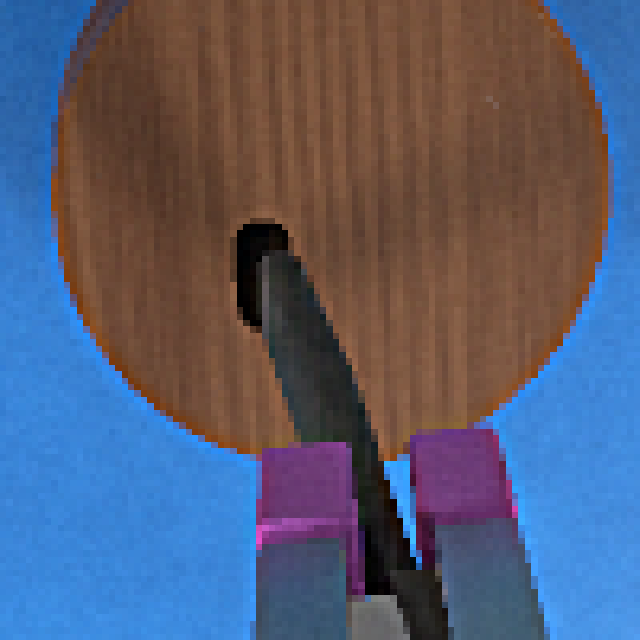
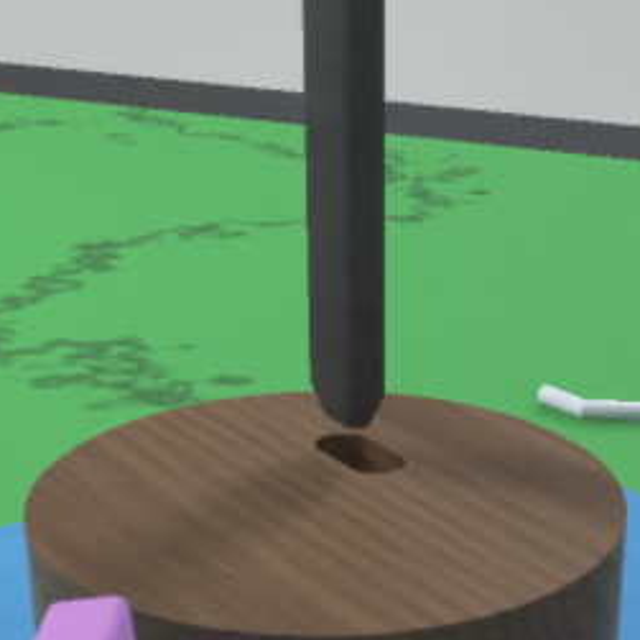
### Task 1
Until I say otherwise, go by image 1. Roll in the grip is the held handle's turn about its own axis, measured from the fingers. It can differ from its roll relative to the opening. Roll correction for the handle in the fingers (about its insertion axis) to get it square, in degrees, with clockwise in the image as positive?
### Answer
-4°

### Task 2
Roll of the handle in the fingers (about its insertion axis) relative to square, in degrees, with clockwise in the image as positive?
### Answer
4°

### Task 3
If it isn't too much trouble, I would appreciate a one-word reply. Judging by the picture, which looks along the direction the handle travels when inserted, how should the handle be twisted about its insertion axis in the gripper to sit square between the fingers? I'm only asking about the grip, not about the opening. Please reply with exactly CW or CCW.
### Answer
CCW

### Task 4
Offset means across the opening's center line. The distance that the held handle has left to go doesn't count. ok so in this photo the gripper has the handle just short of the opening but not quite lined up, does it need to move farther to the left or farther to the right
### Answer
farther to the left

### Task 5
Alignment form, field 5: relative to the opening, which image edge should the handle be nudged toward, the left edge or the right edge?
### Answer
Left edge

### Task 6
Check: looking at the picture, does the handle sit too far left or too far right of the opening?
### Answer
Too far right

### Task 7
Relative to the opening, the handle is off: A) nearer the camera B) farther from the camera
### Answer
B

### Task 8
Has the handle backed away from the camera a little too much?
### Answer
Yes

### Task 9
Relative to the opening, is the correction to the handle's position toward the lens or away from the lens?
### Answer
Toward the lens
